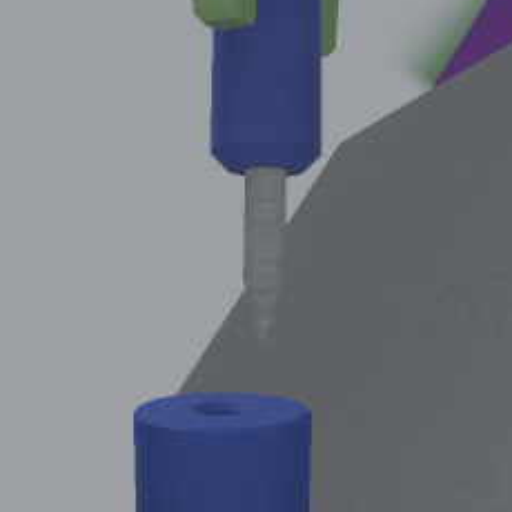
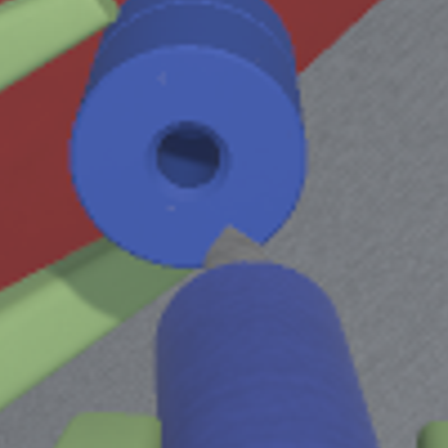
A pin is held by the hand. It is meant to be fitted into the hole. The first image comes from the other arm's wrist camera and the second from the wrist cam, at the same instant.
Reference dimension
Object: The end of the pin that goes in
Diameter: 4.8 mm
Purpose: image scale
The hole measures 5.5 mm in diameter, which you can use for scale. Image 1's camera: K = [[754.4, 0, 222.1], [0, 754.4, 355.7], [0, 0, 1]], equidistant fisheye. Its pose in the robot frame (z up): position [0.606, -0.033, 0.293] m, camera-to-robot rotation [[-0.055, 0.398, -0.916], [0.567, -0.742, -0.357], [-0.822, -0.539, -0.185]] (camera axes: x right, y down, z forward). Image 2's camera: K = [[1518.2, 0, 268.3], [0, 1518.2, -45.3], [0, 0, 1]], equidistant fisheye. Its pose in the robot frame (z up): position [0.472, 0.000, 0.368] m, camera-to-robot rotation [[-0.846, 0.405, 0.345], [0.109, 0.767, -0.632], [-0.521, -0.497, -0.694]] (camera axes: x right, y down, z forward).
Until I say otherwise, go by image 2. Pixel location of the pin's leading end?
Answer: (229, 229)
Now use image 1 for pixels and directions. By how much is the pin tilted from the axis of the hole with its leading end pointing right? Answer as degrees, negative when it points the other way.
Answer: -1
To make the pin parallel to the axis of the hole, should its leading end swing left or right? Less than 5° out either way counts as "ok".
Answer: ok
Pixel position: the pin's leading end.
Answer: (262, 342)
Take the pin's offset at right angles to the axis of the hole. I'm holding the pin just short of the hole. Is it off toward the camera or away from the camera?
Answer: It's off away from the camera.
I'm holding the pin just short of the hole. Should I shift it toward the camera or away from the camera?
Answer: I should shift it toward the camera.
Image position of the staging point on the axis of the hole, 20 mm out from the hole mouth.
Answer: (222, 232)
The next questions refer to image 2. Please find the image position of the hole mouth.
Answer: (188, 161)
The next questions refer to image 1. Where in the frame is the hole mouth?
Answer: (222, 408)
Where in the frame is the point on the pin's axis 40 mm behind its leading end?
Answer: (267, 9)
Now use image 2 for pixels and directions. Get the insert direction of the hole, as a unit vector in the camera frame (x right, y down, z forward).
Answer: [-0.02, -0.22, 0.98]
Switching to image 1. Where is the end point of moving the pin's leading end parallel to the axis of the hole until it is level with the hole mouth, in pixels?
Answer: (262, 406)
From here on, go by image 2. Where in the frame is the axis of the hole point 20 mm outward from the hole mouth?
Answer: (180, 256)
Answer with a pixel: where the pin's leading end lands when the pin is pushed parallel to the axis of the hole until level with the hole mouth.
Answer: (229, 196)
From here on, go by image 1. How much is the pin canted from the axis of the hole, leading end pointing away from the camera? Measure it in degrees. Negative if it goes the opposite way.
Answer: -4
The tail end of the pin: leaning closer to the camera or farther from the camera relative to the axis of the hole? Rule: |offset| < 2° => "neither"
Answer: Farther
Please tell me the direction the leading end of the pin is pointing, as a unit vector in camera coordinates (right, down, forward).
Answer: [-0.02, 1.00, 0.07]
